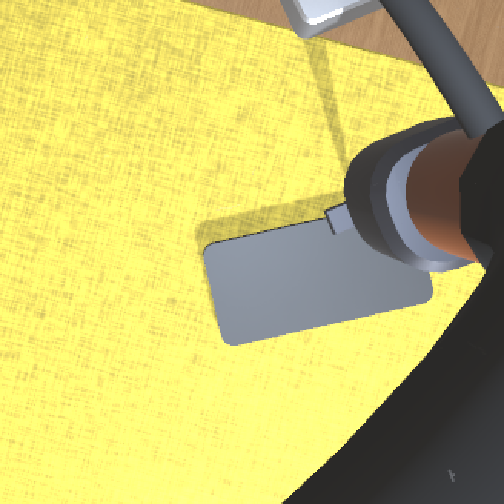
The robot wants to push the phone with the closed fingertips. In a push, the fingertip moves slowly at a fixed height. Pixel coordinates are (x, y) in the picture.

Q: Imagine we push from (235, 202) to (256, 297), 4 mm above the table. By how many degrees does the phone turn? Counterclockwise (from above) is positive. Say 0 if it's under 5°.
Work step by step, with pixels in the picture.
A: In the picture, it goes mostly down.
The center of mass is at (317, 272).
The push's line passes left of the center of mass.
Pushing down, left of the center of mass, turns it counterclockwise.
Answer: 26
